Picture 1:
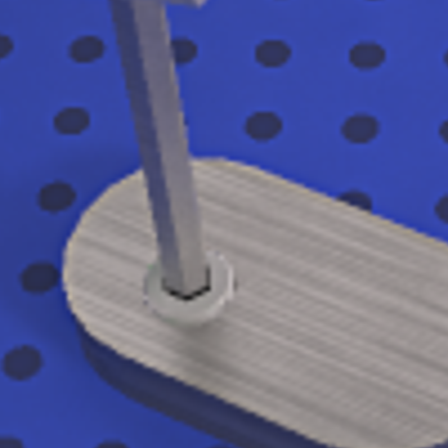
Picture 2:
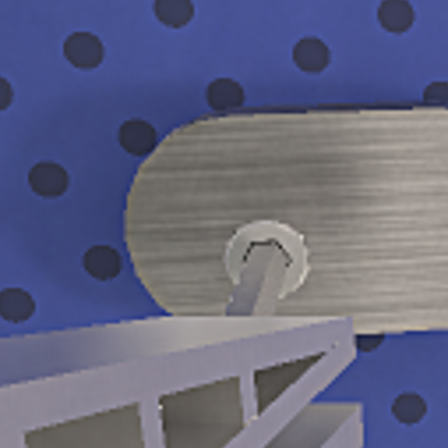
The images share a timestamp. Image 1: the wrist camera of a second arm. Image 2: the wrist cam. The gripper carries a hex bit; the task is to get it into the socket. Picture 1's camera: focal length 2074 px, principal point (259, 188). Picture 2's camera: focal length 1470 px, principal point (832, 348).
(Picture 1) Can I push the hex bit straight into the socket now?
Yes. It's lined up and straight, so slide it straight in.
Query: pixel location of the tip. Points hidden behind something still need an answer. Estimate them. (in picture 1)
(188, 278)
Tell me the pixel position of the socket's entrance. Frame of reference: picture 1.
(187, 279)
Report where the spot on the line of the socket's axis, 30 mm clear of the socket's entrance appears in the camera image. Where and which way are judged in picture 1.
(149, 71)
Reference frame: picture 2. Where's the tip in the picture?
(267, 260)
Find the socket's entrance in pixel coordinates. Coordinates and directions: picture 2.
(266, 260)
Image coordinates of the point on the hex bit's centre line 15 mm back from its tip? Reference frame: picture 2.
(256, 293)
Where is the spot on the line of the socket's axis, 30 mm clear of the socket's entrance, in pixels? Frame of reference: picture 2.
(241, 331)
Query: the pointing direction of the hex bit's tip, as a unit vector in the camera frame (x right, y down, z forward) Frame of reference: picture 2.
[-0.28, -0.27, 0.92]
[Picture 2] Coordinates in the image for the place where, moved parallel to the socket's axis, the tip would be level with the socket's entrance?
(267, 260)
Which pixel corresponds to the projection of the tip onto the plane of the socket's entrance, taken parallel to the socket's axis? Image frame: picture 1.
(188, 279)
